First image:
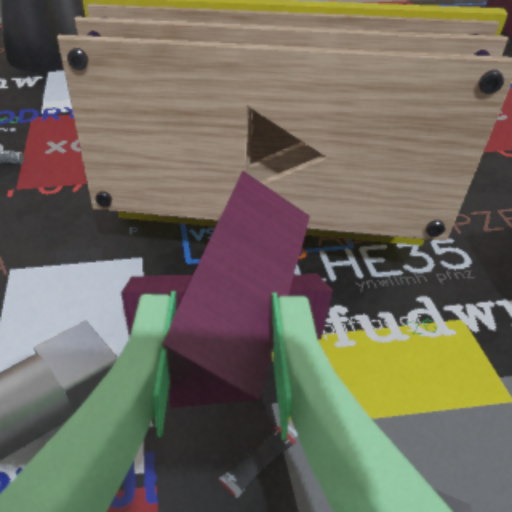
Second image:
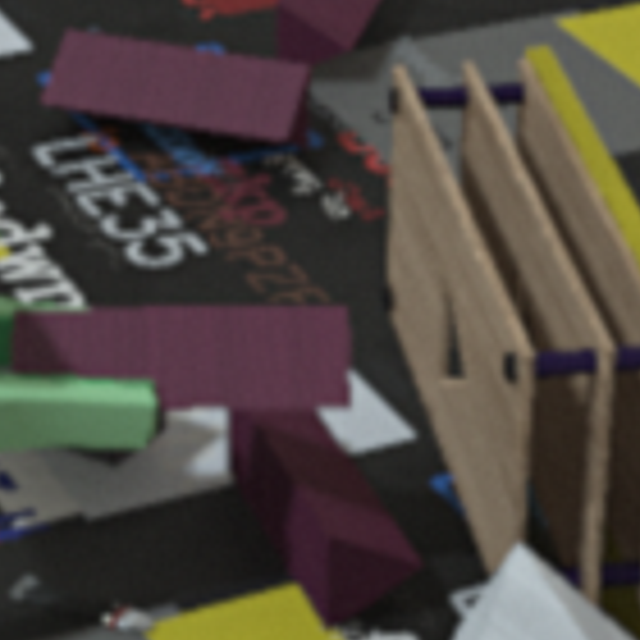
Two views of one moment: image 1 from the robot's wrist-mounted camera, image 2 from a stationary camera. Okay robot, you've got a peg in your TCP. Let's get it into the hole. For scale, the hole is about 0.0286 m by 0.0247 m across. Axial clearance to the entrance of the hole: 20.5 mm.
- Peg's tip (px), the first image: [264, 208]
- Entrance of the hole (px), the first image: [272, 153]
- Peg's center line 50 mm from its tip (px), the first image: [217, 329]
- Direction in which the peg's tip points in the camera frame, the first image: [0.29, -0.71, 0.64]
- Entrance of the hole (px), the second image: [449, 339]
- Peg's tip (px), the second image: [348, 373]
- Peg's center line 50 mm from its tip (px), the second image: [98, 376]
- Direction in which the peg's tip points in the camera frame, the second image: [0.99, -0.01, 0.11]
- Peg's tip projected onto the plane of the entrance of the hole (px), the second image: [447, 366]
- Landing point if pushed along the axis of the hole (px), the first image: [269, 171]

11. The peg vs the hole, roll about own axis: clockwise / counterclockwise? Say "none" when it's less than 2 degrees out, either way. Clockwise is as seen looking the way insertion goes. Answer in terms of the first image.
none

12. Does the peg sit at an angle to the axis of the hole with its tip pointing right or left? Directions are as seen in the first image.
Right

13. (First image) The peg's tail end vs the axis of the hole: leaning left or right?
Left

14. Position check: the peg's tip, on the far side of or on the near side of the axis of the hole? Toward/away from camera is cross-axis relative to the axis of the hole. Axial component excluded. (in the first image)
Far side

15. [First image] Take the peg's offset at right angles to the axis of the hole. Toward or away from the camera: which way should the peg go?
Toward the camera
